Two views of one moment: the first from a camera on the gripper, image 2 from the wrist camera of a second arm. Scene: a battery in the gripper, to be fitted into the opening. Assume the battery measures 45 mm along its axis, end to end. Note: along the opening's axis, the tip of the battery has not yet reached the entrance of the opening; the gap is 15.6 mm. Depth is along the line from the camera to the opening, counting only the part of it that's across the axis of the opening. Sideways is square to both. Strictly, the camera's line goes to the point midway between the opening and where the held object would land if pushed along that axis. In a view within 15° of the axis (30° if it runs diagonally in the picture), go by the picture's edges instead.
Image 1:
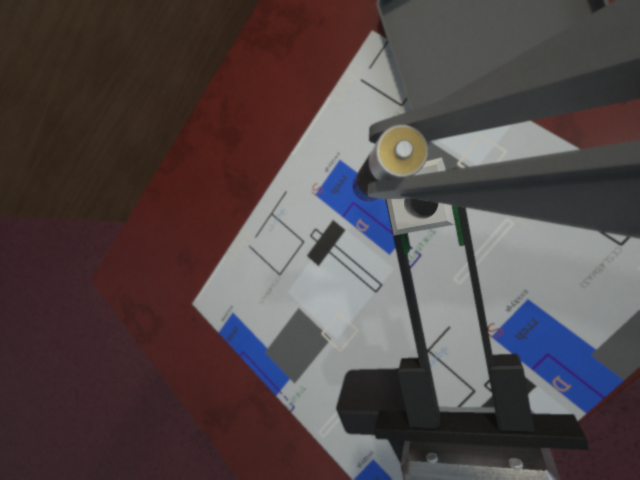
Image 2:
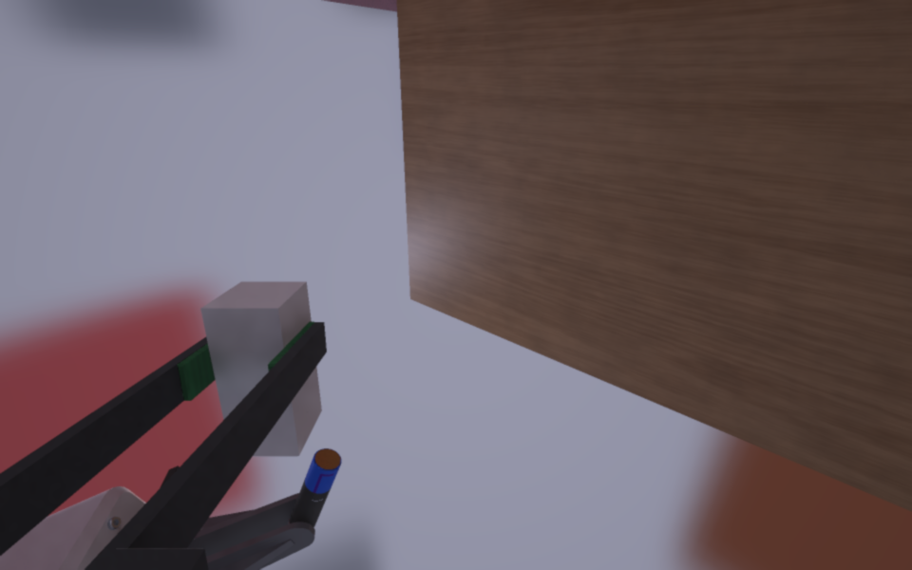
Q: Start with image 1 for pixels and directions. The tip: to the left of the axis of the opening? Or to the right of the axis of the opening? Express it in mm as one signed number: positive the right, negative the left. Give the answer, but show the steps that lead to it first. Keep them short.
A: Tip at (368, 185), opening at (420, 203)
Gap along the axis ≈ 15.6 mm
Pushed straight in, it lands at (377, 186)
Its miss has a component of 43.5 px to the left
Scale that way ≈ 2.8 px/mm
Offset = 43.5 / 2.8 = 15.5 mm
Answer: -15.5

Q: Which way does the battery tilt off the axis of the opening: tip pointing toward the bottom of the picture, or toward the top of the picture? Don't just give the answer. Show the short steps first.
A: Tip at (368, 185)
30 mm back along its center line: (387, 165)
If it were straight, that would be at (340, 183)
The difference has a component of 17.1 px toward the top of the picture
At about 4.19 px/mm, that's 17.1 / 4.19 = 4.1 mm
Its rear end leans asin(4.1 / 30) = 8° that way, so its tip points toward the bottom of the picture
Answer: Down

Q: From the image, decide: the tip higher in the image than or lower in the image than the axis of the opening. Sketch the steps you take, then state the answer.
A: Tip at (368, 185), opening at (420, 203)
Gap along the axis ≈ 15.6 mm
Pushed straight in, it lands at (377, 186)
Its miss has a component of 16.3 px toward the top of the picture
Scale that way ≈ 2.79 px/mm
Offset = 16.3 / 2.79 = 5.8 mm
Answer: Higher

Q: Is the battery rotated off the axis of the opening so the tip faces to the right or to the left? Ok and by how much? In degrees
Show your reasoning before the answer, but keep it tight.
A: Tip at (368, 185)
30 mm back along its center line: (387, 165)
If it were straight, that would be at (340, 183)
The difference has a component of 44.8 px to the right
At about 4.03 px/mm, that's 44.8 / 4.03 = 11.1 mm
Its rear end leans asin(11.1 / 30) = 22° that way, so its tip points to the left
Answer: 22° left
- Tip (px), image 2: (327, 458)
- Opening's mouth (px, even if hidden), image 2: (274, 440)
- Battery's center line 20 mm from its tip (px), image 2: (313, 495)
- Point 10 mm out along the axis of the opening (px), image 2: (278, 464)
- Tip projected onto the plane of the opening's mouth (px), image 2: (323, 423)
